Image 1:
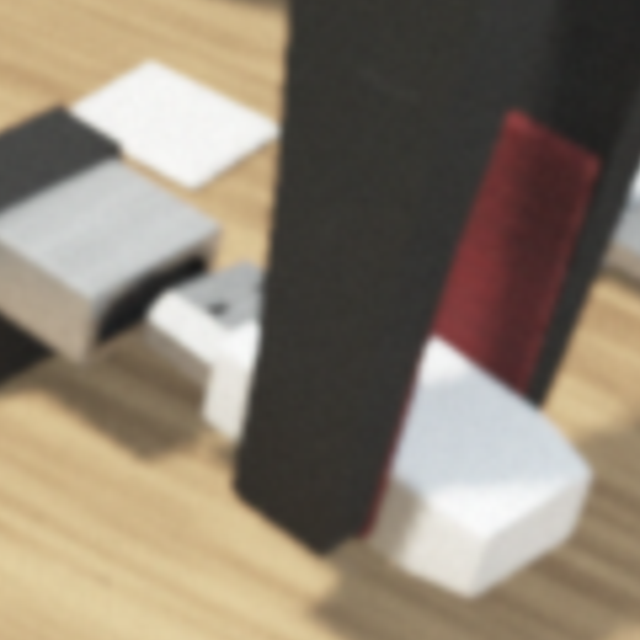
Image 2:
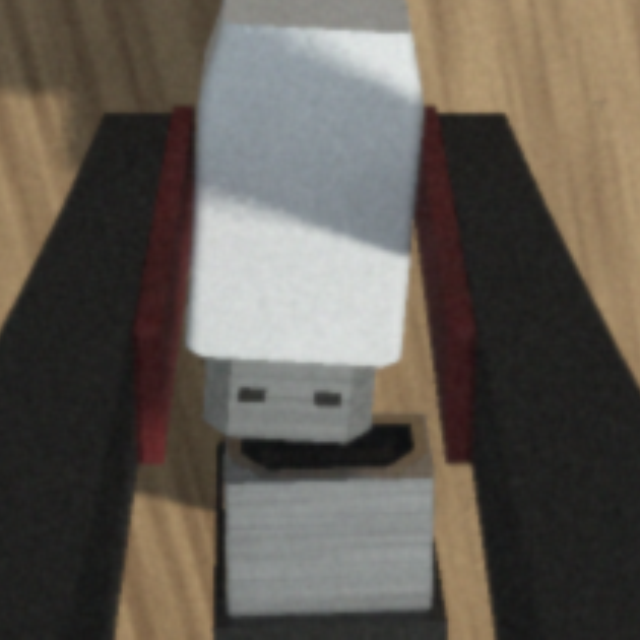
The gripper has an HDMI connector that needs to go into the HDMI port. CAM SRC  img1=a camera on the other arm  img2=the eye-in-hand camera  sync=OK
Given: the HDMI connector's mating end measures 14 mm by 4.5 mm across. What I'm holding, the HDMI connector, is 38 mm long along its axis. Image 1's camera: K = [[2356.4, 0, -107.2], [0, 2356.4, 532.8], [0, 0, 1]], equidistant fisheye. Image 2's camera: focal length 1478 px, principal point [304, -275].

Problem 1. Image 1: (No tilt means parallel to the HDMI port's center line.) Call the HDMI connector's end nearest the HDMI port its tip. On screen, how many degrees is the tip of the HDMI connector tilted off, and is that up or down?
2°, up
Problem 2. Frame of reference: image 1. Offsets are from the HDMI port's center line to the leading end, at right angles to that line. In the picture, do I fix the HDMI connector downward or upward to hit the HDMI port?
Fix it downward in the picture.
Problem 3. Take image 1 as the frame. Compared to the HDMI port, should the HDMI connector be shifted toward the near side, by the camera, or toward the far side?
Toward the near side, 2.5 mm.
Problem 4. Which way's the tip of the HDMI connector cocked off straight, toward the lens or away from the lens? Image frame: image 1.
Away
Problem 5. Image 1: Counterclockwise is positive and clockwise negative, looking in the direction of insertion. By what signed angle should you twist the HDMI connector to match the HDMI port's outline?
+2°
